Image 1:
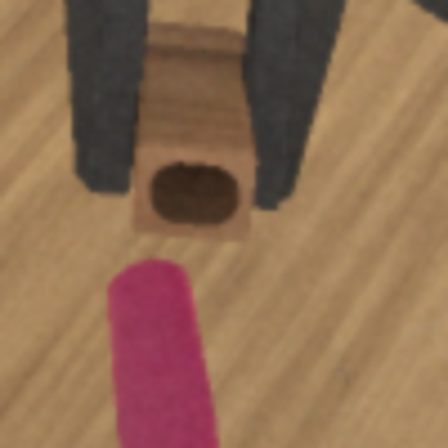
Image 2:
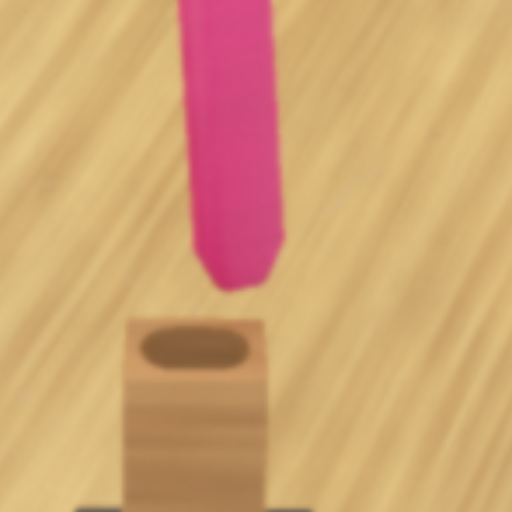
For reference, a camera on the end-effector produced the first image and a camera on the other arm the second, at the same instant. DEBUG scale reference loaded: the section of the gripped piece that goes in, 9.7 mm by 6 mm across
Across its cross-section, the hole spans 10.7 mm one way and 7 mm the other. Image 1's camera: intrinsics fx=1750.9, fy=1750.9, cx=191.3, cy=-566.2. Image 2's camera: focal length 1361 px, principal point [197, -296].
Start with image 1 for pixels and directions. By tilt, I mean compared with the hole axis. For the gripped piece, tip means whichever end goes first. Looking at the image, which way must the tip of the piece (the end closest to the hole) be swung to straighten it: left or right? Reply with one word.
right
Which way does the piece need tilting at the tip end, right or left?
Right
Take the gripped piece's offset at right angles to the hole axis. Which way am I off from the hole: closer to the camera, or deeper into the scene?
Deeper into the scene.
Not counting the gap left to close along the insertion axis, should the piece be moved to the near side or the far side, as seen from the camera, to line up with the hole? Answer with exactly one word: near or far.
near
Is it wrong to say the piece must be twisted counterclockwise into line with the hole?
Yes
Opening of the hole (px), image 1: [194, 194]
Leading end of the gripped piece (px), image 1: [146, 275]
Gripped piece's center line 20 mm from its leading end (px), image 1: [158, 360]
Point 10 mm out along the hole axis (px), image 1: [196, 227]
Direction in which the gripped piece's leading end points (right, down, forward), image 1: [-0.08, 0.04, 1.00]
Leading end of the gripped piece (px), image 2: [241, 280]
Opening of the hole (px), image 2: [195, 348]
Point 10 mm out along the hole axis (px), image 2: [196, 250]
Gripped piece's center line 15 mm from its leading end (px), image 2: [232, 140]
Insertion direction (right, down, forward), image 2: [-0.01, 0.99, 0.13]
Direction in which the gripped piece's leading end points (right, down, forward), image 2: [0.06, 0.99, 0.11]
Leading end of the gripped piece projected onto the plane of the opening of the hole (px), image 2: [240, 295]
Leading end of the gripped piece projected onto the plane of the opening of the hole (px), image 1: [146, 269]
